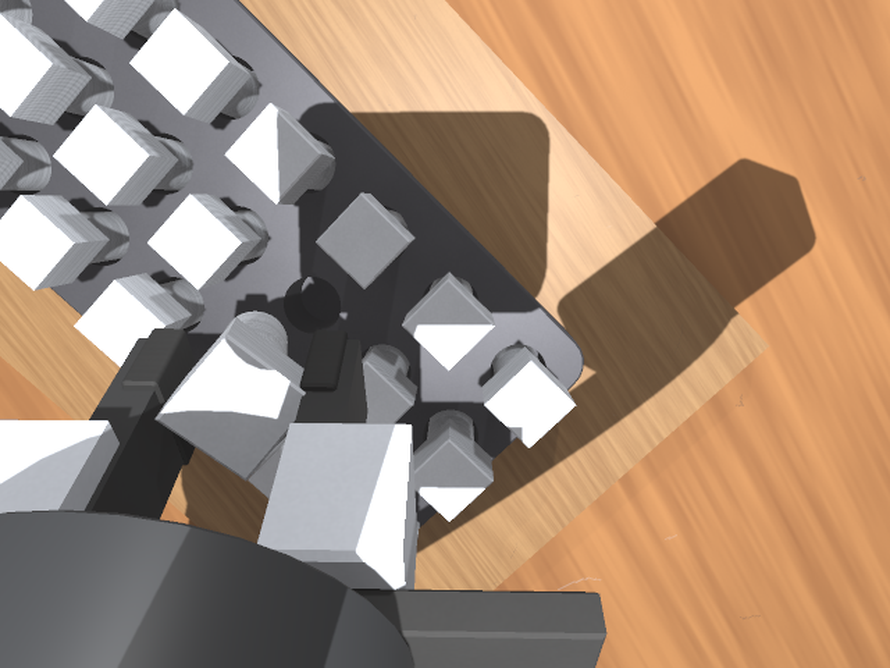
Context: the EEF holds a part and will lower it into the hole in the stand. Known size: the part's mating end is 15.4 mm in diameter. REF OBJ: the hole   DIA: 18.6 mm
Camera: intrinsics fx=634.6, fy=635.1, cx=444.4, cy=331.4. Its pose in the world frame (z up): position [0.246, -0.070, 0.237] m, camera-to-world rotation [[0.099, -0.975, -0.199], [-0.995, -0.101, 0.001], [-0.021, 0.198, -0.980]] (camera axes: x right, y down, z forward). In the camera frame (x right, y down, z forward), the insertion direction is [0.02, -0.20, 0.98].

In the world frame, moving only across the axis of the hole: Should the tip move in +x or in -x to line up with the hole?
+x

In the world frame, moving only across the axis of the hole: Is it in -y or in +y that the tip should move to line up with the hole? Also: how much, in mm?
-y, 3 mm

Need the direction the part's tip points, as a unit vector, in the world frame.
[-0.04, 0.25, -0.97]

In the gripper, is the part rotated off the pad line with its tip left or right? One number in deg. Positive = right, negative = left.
-14

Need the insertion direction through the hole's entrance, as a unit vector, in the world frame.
[0.00, 0.00, -1.00]

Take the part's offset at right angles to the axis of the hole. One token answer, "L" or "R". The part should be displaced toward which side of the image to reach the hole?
R

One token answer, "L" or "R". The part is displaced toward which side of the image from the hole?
L

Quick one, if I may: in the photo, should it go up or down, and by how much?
Up, 2 mm

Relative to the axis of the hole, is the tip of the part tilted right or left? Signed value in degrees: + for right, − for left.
-15

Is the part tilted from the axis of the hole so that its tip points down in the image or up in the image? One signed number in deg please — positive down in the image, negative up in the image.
+1
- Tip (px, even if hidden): [255, 341]
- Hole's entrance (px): [312, 305]
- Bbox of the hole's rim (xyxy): [283, 276, 340, 333]
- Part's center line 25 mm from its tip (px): [249, 363]
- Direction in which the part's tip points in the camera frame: [-0.23, -0.18, 0.96]
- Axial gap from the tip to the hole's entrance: 47 mm
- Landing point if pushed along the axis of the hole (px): [301, 310]
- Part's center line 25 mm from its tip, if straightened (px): [218, 366]
